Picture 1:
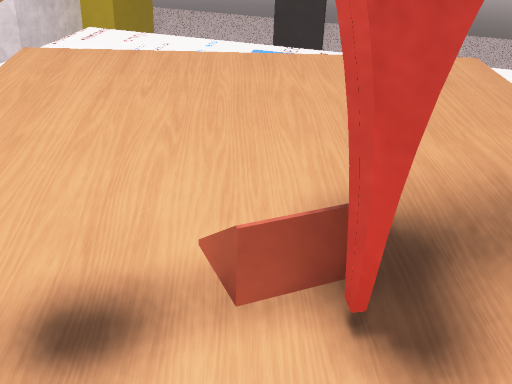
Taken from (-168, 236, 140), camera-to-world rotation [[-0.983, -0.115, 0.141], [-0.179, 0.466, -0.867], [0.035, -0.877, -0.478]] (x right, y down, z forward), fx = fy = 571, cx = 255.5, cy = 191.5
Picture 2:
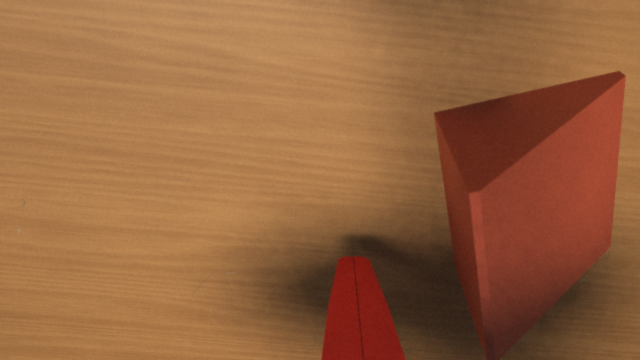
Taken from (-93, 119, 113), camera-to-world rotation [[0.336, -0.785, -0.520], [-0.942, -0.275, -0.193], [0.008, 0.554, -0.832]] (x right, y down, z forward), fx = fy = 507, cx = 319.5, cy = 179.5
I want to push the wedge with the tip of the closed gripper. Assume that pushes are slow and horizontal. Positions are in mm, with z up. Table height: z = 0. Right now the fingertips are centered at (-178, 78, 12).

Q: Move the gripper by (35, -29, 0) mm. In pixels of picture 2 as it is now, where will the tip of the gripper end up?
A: (516, 189)

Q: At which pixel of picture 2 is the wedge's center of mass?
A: (518, 213)

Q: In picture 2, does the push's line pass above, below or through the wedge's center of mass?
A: Above it

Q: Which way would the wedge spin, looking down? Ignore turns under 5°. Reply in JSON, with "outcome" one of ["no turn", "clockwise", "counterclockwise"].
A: {"outcome": "clockwise"}
